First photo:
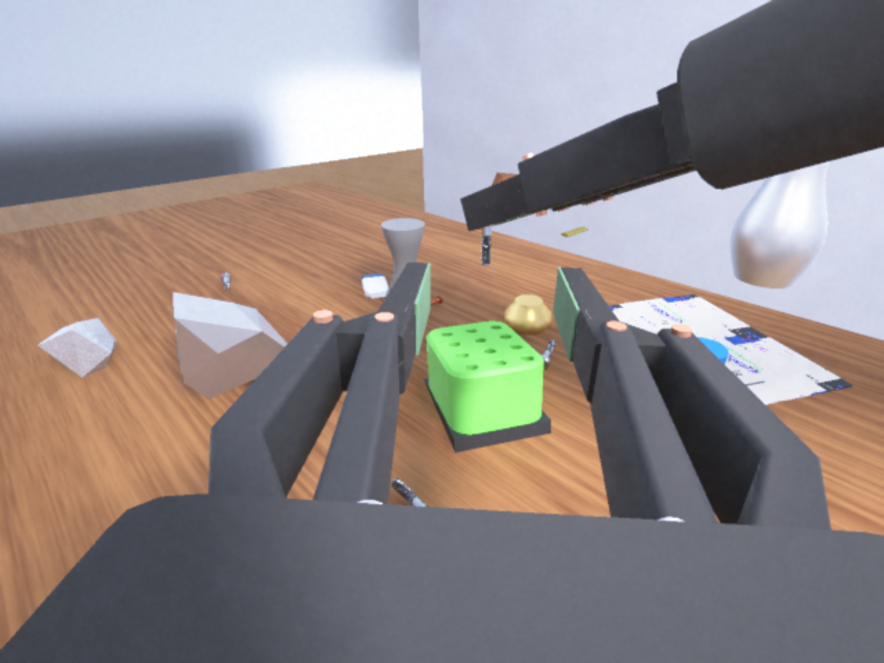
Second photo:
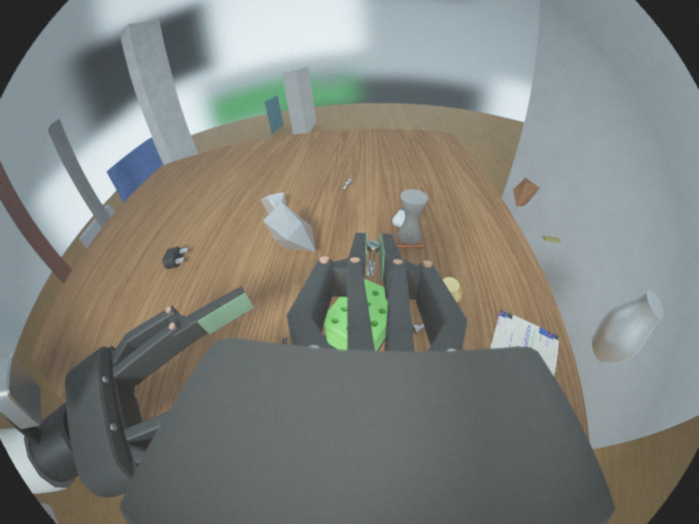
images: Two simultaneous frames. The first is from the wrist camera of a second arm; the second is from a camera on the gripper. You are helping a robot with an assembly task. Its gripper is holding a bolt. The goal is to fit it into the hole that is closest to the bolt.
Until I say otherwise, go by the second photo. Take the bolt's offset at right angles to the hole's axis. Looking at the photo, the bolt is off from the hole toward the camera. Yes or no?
Yes
